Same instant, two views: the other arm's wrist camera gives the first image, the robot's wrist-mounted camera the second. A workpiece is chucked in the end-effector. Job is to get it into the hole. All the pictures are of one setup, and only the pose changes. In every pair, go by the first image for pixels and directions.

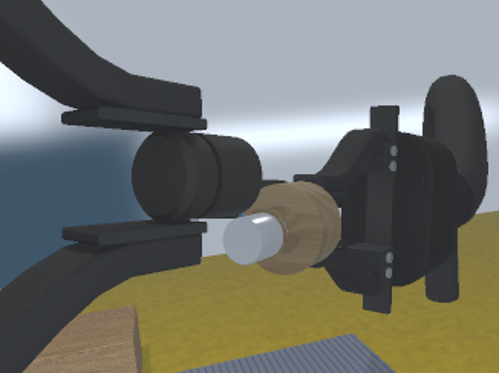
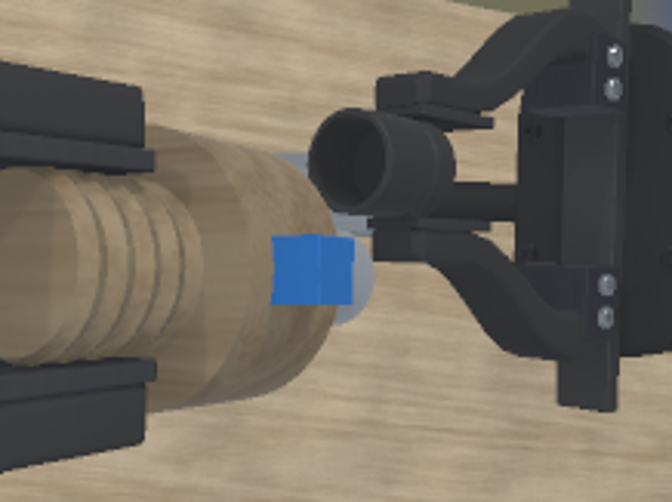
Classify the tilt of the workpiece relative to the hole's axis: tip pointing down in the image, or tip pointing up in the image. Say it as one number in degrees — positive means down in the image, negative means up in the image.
3
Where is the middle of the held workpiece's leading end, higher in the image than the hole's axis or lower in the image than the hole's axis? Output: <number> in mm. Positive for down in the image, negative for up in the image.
18.6
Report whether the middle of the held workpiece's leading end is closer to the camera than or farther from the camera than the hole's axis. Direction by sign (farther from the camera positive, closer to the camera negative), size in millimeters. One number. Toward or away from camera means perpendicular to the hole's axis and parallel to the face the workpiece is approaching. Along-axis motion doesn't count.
17.9
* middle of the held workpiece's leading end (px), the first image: x=242, y=241
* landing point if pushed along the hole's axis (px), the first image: x=187, y=251

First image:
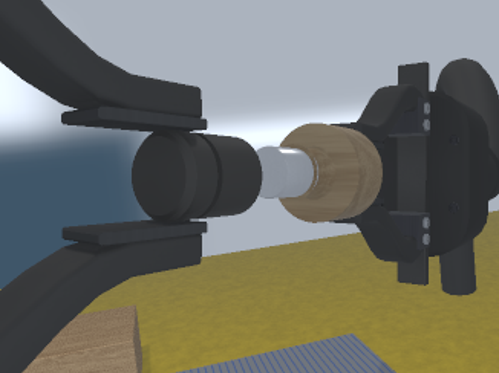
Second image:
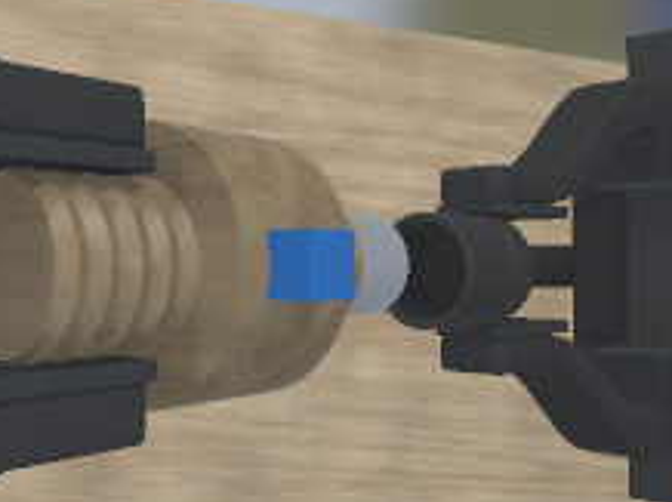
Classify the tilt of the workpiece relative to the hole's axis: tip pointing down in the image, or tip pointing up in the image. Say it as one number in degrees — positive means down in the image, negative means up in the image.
0
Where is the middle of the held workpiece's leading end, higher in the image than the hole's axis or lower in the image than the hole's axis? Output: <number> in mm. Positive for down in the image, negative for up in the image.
-1.0
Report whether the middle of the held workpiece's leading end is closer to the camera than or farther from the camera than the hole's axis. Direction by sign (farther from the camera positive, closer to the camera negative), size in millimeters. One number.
1.8
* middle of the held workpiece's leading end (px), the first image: x=266, y=172
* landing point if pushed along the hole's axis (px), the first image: x=226, y=171

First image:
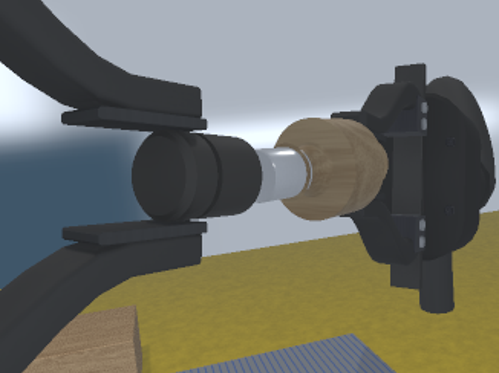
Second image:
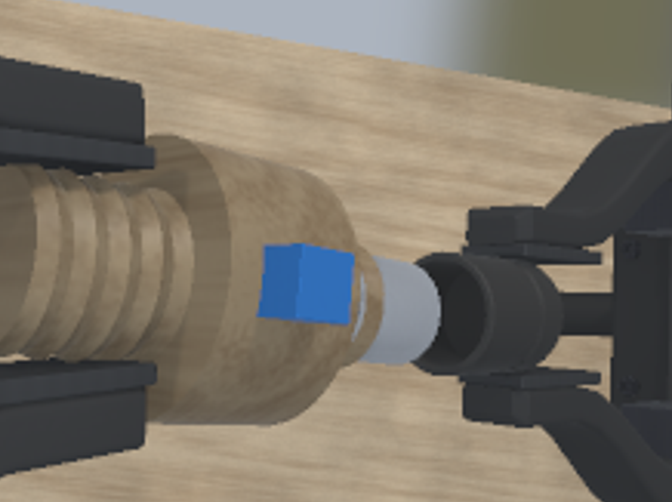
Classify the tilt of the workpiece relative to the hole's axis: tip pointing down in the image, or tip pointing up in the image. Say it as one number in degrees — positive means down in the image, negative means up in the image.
5
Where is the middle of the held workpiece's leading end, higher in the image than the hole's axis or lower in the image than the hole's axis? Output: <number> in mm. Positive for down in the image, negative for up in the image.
0.1
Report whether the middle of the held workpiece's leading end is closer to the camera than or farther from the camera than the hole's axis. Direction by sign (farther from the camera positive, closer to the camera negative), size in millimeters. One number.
2.1
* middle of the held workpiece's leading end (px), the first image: x=255, y=176
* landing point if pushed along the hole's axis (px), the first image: x=225, y=176
